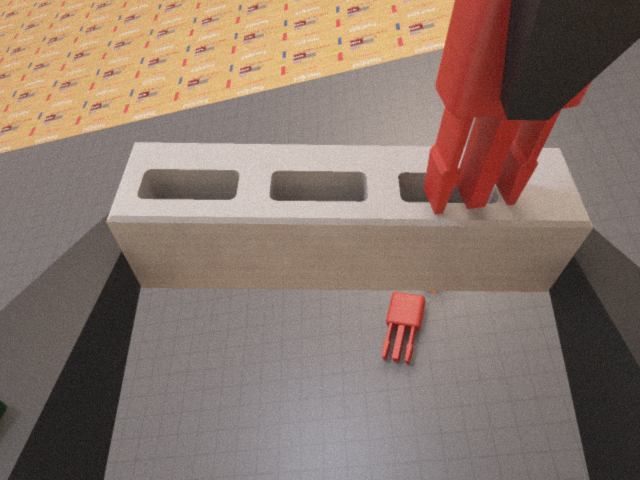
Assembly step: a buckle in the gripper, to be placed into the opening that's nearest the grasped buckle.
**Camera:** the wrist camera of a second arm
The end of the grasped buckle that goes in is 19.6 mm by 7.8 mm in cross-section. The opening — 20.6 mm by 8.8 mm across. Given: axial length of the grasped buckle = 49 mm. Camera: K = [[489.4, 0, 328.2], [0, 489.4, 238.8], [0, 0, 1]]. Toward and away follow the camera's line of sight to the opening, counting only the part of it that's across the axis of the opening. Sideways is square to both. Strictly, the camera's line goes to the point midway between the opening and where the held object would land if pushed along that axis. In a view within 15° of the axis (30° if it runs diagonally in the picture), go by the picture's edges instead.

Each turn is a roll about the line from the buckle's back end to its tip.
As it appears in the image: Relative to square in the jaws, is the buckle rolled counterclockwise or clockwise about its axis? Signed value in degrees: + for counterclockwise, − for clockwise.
10
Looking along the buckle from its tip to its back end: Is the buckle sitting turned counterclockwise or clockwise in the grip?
clockwise
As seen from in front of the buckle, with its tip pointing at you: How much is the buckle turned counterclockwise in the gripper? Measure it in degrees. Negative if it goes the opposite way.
-10
